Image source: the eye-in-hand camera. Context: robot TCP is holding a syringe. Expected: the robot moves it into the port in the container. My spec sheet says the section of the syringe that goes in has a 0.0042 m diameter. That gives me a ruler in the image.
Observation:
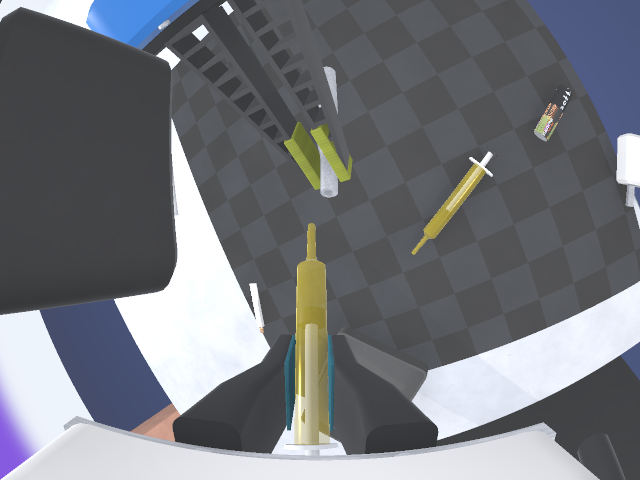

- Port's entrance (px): x=329, y=192
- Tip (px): x=311, y=225
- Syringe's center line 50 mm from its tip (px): x=311, y=329
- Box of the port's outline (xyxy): [324, 190, 334, 195]
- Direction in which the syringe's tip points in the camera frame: [-0.01, -0.82, 0.57]
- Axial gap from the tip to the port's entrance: 18 mm
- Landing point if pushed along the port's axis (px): x=311, y=192
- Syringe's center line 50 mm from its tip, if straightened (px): x=310, y=334
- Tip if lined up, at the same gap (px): x=329, y=225
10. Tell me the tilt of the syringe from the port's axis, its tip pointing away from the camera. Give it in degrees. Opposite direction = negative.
11
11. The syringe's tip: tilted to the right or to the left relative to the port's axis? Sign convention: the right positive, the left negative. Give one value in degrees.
-1
